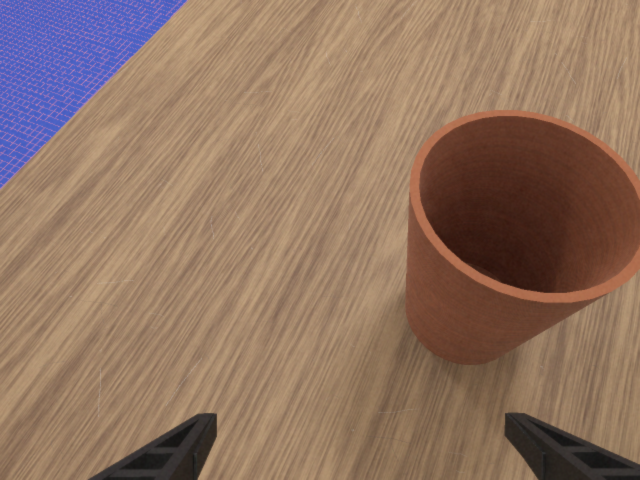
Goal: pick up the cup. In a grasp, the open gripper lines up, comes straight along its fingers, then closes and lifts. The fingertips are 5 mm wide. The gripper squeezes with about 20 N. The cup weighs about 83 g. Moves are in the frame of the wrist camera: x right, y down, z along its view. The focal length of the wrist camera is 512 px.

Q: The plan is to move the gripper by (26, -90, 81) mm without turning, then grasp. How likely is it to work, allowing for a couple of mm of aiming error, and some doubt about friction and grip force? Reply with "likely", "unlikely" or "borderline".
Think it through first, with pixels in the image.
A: Open fingertips: (324, 119) and (495, 119)
Their height above the table: 109 mm
Way in: clear.
Between the pads: nothing. They close 6 mm short of it.
Answer: unlikely

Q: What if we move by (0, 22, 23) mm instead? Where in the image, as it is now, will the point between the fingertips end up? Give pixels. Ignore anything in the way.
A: (354, 473)

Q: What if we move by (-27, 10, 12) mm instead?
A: (250, 446)
